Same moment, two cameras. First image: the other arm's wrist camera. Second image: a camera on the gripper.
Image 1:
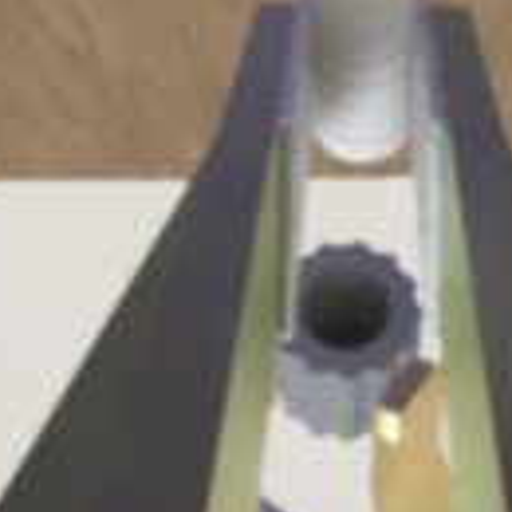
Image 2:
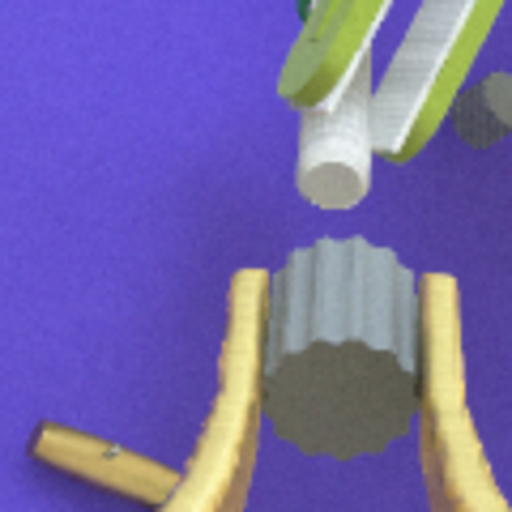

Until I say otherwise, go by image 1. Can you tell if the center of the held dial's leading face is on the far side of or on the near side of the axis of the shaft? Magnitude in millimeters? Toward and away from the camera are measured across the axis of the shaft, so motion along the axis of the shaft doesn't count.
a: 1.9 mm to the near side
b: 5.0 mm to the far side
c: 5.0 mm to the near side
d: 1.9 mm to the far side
c
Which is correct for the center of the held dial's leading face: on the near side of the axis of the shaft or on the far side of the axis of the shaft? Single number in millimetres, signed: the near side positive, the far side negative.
5.0
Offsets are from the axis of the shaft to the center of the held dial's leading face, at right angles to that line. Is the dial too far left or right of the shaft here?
left
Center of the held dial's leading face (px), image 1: (345, 307)
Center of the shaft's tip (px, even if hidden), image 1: (361, 125)
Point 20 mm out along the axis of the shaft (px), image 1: (360, 237)
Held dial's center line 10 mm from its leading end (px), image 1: (345, 353)
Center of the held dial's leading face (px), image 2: (343, 295)
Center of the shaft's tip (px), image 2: (332, 185)
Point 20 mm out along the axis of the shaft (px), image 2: (327, 298)
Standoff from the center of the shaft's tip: 25.2 mm
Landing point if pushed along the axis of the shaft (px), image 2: (348, 151)
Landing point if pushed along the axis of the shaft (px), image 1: (345, 172)
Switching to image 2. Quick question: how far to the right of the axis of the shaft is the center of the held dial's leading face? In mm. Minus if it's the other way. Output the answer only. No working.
1.7
